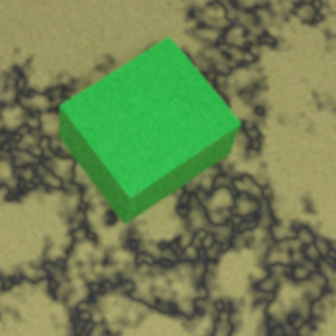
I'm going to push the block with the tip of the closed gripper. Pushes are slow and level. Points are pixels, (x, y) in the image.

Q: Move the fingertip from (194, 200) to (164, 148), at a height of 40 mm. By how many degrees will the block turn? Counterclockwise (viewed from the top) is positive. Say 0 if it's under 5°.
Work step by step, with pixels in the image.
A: In the image, it goes mostly up.
The center of mass is at (147, 130). Projected to the push's height, it's at (149, 118).
The push's line passes through the center of mass.
Pushing up, through the center of mass, slides it with almost no turn.
Answer: 0
